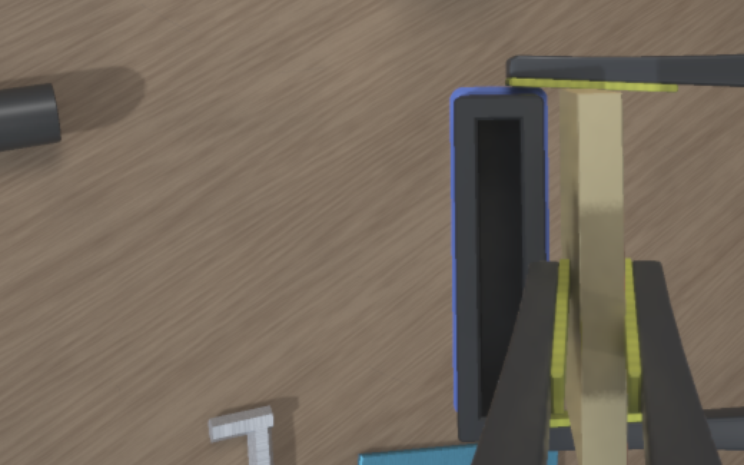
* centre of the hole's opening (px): [501, 268]
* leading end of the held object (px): [578, 238]
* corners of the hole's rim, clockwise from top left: [477, 120], [520, 119], [524, 415], [481, 418]
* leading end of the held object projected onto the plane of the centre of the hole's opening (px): [574, 230]
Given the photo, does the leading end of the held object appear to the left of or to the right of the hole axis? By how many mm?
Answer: right, 13.4 mm
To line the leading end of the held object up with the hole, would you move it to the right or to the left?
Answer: left
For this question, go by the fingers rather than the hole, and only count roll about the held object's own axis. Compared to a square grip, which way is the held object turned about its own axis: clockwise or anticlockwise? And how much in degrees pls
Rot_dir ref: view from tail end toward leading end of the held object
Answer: anticlockwise, 1°
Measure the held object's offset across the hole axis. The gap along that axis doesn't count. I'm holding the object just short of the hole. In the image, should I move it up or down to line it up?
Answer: down
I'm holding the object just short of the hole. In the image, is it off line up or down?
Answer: up
